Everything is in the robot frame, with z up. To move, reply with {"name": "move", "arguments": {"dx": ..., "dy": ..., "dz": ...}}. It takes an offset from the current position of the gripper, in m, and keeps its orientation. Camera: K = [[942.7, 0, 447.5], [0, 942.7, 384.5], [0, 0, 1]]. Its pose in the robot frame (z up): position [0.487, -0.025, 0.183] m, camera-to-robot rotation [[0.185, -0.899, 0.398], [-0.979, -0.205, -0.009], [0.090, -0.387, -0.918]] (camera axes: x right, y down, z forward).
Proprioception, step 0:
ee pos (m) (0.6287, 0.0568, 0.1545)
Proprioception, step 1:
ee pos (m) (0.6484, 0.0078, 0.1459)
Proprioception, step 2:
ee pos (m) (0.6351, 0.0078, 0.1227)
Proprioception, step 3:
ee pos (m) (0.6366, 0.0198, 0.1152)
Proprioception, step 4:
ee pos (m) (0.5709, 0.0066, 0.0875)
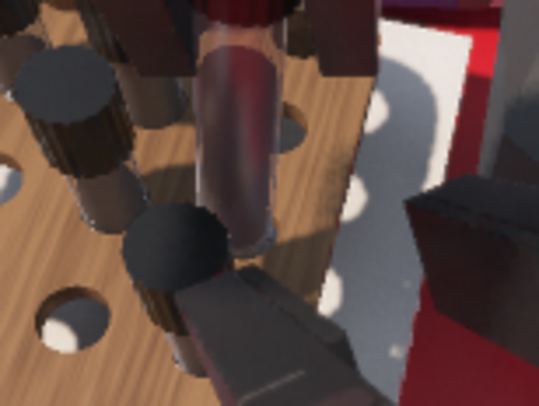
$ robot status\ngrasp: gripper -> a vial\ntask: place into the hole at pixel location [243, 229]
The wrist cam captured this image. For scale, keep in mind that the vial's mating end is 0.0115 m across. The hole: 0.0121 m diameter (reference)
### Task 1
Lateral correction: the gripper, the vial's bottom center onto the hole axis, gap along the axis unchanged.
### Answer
{"name": "move", "arguments": {"dx": 0.0083, "dy": 0.0025, "dz": 0.0000}}
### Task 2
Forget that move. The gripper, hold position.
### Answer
{"name": "move", "arguments": {"dx": 0.0000, "dy": 0.0000, "dz": 0.0000}}
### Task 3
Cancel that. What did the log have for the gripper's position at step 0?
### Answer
(0.6287, 0.0568, 0.1545)
